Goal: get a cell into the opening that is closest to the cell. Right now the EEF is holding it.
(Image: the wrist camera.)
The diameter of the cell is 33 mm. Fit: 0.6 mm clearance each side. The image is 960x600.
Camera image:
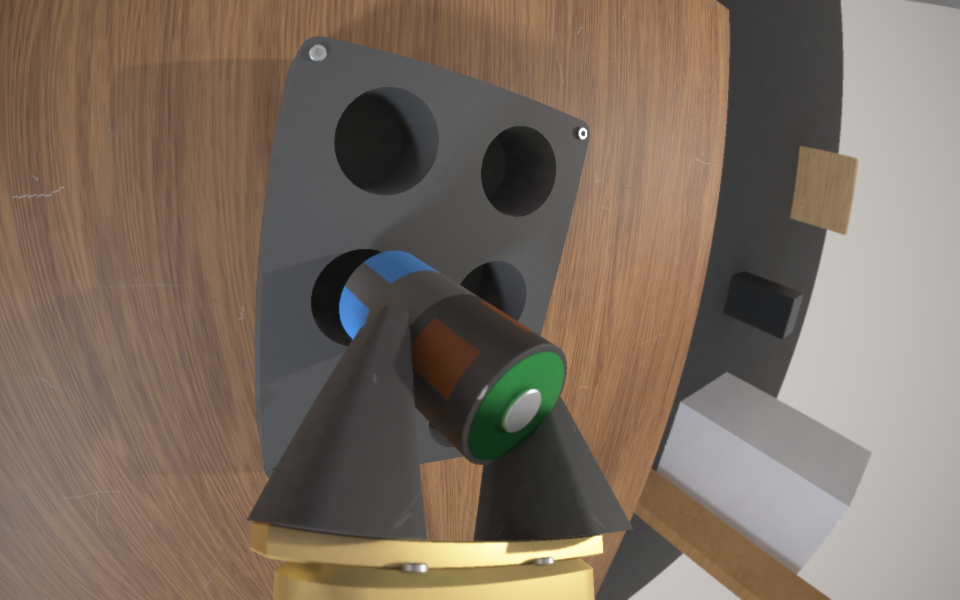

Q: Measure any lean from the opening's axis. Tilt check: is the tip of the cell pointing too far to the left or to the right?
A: left

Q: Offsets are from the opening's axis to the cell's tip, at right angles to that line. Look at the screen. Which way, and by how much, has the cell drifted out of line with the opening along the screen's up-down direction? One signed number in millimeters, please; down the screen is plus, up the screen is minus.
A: -0.7 mm

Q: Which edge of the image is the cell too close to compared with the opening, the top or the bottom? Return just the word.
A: top

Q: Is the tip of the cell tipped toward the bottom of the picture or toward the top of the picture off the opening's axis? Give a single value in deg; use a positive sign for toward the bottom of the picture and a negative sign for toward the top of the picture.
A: -7

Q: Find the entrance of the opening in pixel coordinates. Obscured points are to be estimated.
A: (361, 299)

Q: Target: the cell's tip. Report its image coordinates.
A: (385, 299)

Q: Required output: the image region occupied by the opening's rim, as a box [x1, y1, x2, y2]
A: [310, 248, 409, 346]

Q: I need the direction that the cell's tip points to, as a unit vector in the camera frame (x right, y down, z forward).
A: [-0.64, -0.41, 0.65]

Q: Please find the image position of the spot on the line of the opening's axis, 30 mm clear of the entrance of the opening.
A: (392, 337)

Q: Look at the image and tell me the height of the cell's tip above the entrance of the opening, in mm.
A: 5.6 mm

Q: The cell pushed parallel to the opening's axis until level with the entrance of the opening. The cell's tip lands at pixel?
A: (380, 293)
